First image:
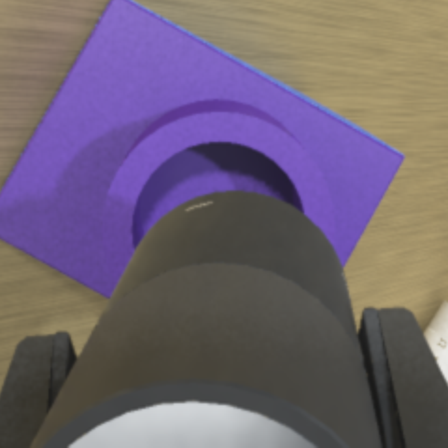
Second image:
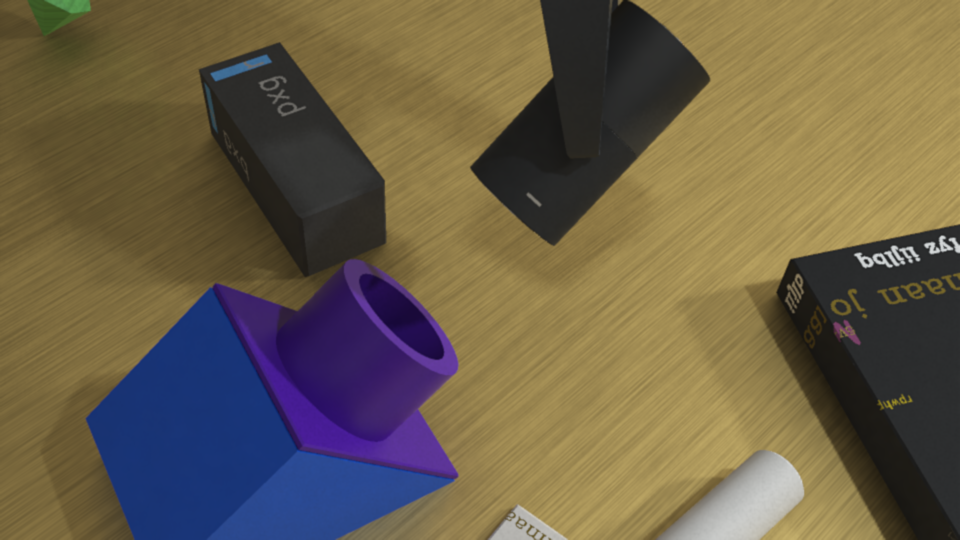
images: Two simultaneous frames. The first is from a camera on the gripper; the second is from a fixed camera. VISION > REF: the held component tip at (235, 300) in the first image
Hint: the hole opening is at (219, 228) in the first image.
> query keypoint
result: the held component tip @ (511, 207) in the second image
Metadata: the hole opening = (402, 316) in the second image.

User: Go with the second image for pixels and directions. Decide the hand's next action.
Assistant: Swing the held component's rear end 3° toward the bottom of the picture and 5° to the near side, pivoting on its tip. Move the held component 1 mm to the far side. Then guide it straight in.
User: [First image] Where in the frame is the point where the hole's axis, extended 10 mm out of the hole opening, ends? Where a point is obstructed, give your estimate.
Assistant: (220, 244)
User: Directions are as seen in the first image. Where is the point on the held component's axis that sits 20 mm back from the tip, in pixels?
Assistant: (225, 376)
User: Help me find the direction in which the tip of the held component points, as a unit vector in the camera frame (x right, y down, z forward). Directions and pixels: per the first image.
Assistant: [0.04, -0.03, 1.00]
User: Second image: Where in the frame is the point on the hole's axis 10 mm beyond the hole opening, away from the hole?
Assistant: (431, 287)
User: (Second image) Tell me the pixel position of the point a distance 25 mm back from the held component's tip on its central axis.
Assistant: (588, 124)
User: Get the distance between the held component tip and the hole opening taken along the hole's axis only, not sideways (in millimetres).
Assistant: 36
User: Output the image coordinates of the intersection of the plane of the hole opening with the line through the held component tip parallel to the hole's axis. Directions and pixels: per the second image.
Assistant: (400, 316)
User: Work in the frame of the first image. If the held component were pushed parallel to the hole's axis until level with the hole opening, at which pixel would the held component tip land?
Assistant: (226, 229)
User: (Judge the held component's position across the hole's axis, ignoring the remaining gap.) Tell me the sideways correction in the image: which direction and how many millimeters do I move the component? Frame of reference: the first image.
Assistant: Left, 1 mm
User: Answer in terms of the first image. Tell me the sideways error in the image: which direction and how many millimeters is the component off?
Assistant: Right, 1 mm
